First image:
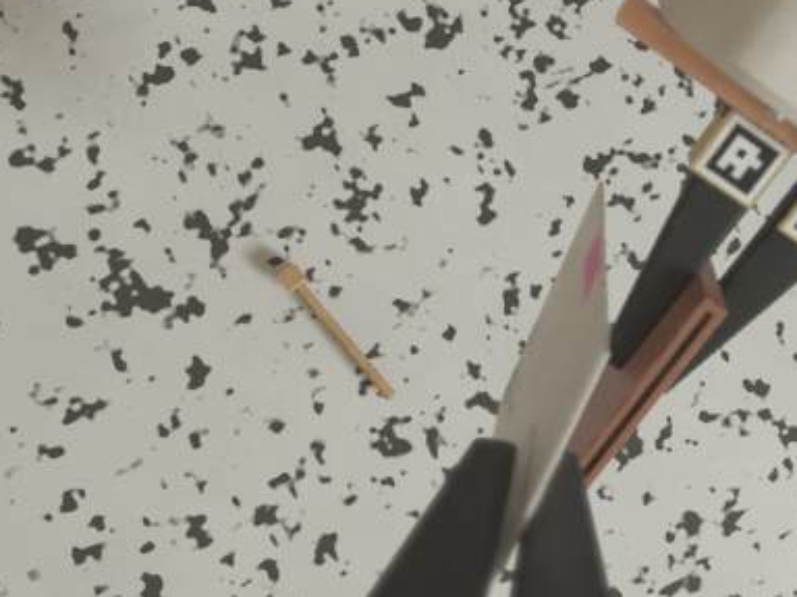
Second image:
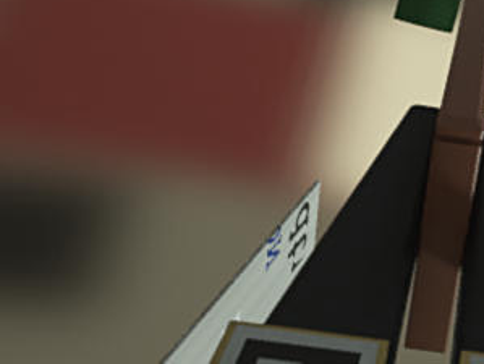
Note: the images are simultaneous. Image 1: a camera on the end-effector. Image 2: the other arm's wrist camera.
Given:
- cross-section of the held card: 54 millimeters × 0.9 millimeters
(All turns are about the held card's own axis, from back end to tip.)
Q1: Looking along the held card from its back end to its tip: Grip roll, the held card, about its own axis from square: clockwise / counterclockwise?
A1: Clockwise
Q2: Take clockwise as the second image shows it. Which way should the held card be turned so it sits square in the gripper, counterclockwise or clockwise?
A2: Clockwise
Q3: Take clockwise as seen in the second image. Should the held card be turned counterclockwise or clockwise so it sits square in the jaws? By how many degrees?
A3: Clockwise, 13 deg
